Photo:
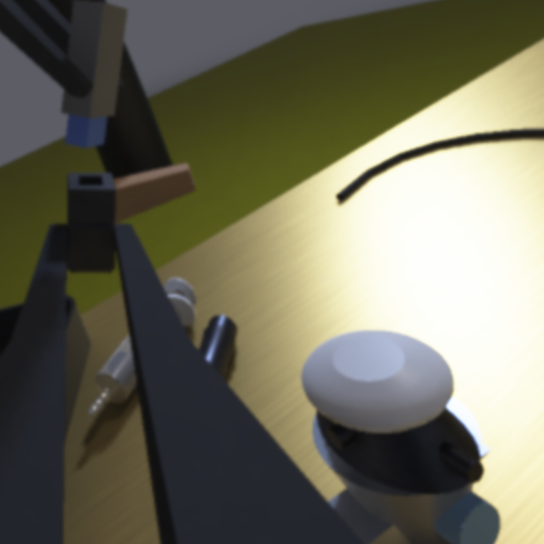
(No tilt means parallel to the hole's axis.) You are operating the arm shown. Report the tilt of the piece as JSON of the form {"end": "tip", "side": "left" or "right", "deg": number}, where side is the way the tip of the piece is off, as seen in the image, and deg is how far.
{"end": "tip", "side": "left", "deg": 7}
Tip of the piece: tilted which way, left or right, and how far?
7° to the left
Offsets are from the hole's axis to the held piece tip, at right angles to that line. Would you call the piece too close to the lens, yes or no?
Yes
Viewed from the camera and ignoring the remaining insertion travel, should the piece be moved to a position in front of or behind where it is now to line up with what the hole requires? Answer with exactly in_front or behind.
behind
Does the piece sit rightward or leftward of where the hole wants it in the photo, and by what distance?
Leftward, 2 mm
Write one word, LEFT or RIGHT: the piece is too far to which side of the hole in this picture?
LEFT
